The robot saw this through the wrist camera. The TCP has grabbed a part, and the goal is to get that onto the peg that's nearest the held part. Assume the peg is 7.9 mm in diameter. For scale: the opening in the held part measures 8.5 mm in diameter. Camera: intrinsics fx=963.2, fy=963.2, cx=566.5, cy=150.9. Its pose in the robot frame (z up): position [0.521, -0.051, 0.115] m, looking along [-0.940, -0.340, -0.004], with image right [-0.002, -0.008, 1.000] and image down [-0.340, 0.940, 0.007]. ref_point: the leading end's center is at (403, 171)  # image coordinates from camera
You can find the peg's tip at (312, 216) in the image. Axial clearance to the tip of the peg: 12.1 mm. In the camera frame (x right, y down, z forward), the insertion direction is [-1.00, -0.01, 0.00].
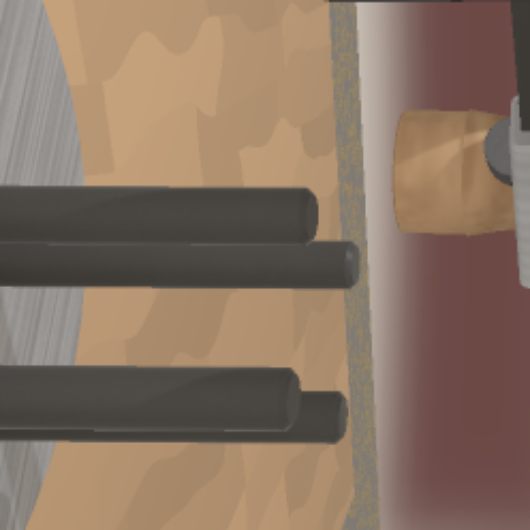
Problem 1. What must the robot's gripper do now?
Move the part 6.2 mm down in the image and 0.7 mm towards the camera. Then guide it straight on.
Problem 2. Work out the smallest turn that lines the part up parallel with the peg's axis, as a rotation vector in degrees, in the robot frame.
[1, 0, 0]
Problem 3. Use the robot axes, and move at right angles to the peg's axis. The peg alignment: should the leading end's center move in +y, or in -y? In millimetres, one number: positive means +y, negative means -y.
6.1
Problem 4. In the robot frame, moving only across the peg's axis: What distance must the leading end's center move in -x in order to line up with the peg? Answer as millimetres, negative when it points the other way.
1.2
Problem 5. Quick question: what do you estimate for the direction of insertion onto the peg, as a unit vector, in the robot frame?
[0.00, 0.00, -1.00]
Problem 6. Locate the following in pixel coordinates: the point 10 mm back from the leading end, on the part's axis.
(477, 172)
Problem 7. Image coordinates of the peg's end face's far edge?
(318, 216)
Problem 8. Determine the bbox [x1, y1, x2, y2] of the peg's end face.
[306, 193, 318, 239]
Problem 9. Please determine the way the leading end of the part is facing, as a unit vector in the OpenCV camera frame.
[-1.00, -0.02, 0.01]
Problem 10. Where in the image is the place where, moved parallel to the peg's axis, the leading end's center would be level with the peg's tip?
(314, 170)
